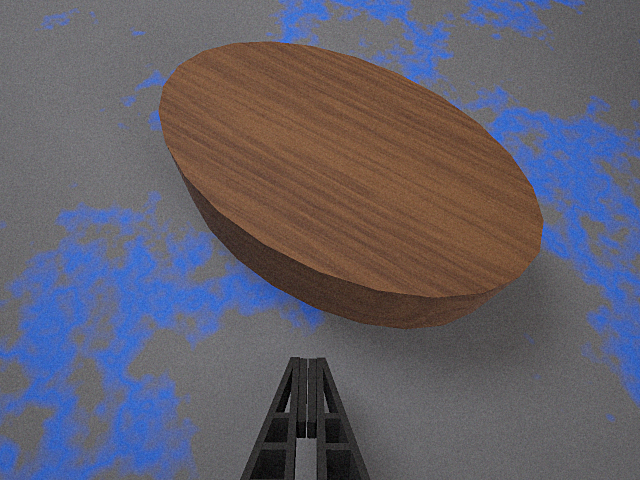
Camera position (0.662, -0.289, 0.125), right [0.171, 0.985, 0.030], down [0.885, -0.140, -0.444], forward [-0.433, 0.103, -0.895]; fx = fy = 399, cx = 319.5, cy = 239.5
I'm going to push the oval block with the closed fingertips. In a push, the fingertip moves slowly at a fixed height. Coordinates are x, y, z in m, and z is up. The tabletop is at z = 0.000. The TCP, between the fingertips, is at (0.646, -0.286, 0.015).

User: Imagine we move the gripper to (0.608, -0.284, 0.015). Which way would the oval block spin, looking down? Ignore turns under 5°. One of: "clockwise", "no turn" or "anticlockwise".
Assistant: clockwise

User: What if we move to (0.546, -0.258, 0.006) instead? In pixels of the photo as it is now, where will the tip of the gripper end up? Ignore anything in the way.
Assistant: (339, 102)

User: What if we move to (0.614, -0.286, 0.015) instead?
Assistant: (291, 257)
